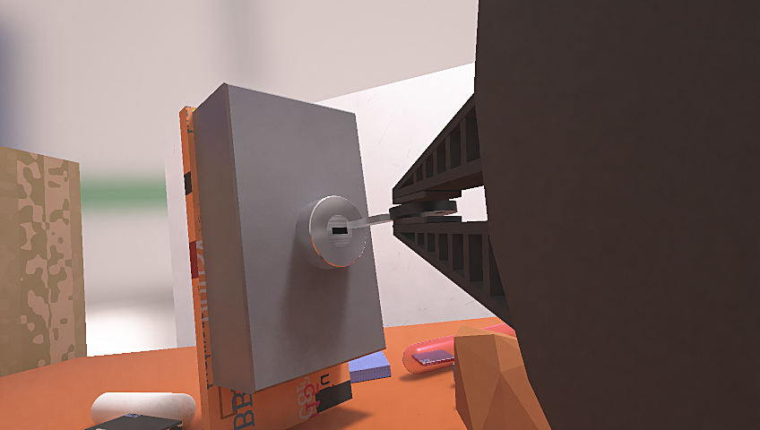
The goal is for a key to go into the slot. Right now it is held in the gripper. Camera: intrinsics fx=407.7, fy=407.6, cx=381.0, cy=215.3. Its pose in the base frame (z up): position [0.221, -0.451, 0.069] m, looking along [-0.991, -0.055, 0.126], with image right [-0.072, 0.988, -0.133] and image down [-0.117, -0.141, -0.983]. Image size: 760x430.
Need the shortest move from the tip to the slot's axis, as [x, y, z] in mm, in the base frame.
[-0.9, 0.8, -1.1]

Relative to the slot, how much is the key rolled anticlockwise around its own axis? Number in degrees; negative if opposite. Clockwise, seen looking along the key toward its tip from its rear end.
0

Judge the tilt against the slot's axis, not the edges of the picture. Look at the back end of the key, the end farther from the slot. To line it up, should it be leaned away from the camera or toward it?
Toward it

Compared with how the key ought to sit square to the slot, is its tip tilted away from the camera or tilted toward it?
Toward it

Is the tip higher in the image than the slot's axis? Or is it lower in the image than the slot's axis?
Higher

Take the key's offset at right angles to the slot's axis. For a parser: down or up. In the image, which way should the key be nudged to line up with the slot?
down

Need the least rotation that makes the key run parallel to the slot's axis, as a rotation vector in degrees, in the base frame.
[2, -1, -2]

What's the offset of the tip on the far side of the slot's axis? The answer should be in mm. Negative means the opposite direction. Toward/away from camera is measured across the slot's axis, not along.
-1.0

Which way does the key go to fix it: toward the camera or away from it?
Away from the camera, 1.0 mm.

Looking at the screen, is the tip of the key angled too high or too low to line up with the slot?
Too high

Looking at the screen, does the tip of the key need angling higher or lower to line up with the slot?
Lower
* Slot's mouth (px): [339, 230]
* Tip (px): [348, 225]
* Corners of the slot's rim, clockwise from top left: [331, 227], [346, 227], [347, 233], [332, 234]
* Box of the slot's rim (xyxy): [331, 227, 347, 234]
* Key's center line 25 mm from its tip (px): [393, 216]
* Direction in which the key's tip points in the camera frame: [-0.73, 0.15, 0.67]
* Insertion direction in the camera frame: [-0.70, 0.18, 0.69]
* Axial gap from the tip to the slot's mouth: 7.8 mm
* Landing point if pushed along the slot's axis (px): [337, 228]
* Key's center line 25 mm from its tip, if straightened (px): [391, 214]
